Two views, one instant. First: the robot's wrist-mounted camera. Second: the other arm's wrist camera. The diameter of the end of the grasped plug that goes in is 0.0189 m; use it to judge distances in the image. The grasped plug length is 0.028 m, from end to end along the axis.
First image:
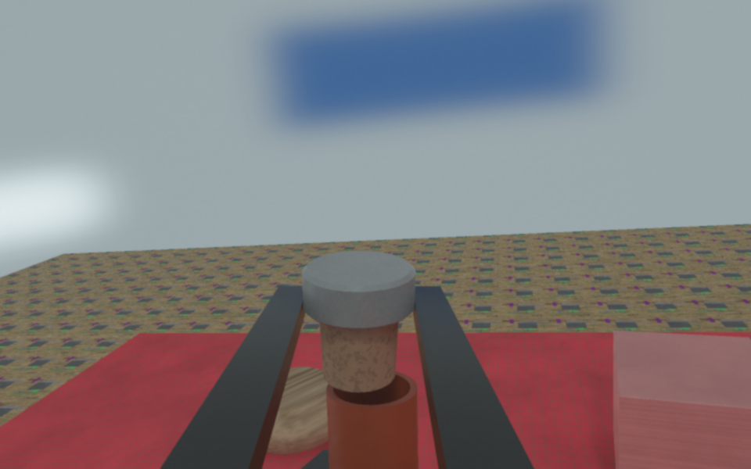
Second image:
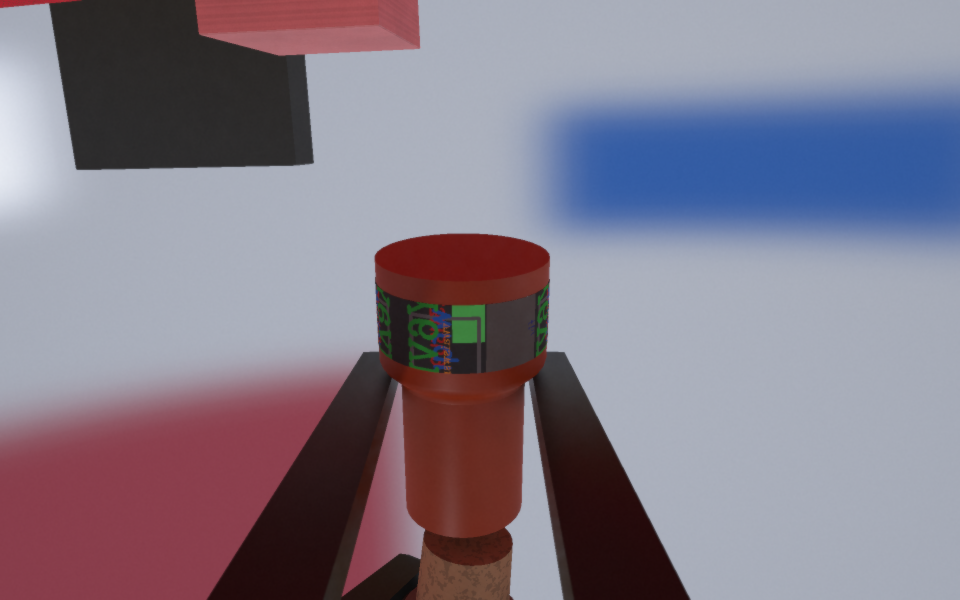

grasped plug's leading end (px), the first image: (359, 372)
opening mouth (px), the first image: (371, 387)
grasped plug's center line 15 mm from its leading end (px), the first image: (359, 316)
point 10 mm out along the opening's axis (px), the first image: (370, 349)
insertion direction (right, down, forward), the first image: [0.02, 0.99, 0.16]
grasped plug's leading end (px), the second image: (468, 538)
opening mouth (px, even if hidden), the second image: (464, 500)
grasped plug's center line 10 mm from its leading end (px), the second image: (464, 581)
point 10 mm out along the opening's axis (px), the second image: (464, 541)
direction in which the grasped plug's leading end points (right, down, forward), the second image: [0.08, -0.97, -0.24]
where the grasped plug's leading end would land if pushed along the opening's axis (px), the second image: (468, 514)
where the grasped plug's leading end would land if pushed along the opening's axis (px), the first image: (359, 393)

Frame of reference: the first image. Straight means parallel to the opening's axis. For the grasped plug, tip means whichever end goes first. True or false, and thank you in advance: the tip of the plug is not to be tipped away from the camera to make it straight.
True

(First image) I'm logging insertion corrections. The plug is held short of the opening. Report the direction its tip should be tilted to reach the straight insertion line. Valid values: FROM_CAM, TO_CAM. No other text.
TO_CAM

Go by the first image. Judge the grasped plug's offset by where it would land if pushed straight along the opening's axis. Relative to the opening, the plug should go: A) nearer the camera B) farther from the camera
B

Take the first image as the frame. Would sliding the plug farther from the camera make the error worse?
No

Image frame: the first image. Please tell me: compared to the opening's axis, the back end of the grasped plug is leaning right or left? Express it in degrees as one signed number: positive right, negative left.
1

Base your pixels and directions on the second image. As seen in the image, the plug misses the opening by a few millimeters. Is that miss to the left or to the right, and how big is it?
To the right, 1 mm

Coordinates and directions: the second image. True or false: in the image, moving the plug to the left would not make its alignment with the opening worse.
True

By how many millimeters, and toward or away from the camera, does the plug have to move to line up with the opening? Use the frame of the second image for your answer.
5 mm away from the camera.

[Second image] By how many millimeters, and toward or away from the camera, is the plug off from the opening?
5 mm toward the camera.
